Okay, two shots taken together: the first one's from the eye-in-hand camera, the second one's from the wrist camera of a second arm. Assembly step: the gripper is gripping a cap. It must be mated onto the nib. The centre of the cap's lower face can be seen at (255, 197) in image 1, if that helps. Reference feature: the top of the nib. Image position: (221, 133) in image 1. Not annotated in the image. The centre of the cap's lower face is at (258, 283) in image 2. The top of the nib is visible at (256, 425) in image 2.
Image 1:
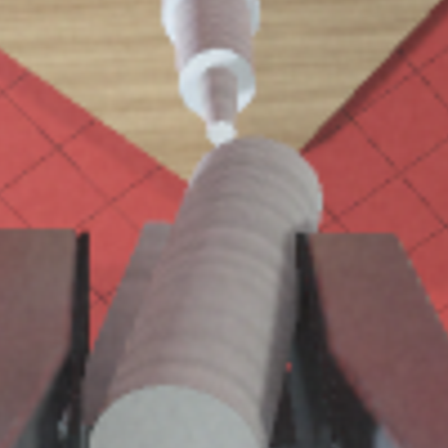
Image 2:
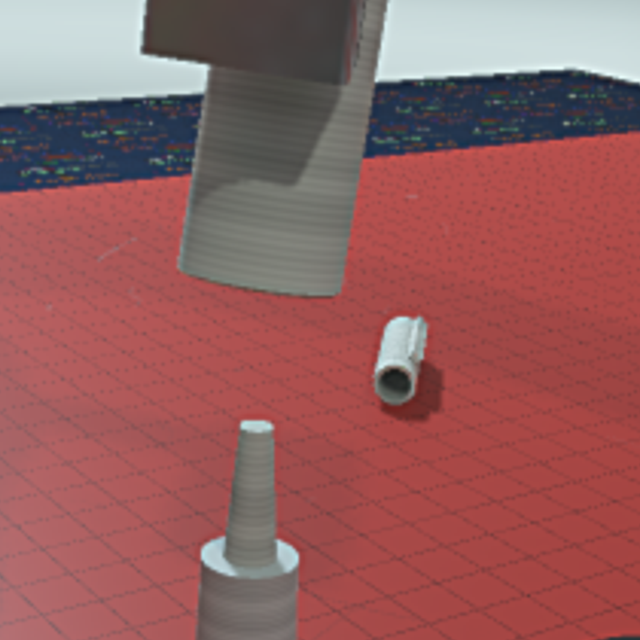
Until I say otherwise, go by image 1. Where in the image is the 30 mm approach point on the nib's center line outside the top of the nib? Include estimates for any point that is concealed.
(234, 303)

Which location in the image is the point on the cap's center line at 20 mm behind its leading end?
(225, 297)

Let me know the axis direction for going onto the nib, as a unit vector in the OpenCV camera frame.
[0.00, -0.44, 0.90]

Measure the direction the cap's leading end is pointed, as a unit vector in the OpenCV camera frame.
[0.18, -0.35, 0.92]

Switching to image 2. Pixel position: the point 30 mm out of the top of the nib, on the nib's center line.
(276, 38)

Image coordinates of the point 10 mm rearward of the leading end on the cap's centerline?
(279, 148)

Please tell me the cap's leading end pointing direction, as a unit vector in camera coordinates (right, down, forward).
[-0.16, 0.99, 0.06]

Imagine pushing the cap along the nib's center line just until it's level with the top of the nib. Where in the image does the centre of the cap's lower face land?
(250, 438)

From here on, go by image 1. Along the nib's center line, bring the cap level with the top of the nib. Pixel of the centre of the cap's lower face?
(248, 135)

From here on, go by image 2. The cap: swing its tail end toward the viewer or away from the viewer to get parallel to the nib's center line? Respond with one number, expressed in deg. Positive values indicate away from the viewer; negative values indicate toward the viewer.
-10

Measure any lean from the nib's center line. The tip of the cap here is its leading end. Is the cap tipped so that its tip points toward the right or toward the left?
Its tip points toward the left.

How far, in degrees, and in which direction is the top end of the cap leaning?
6° to the right

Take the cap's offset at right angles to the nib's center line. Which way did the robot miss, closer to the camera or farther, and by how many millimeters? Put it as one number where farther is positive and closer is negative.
-3 mm

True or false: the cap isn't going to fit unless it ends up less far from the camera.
False

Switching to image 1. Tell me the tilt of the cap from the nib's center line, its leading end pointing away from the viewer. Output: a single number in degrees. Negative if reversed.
6

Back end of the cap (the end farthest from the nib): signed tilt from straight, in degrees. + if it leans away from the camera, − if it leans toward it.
-6°
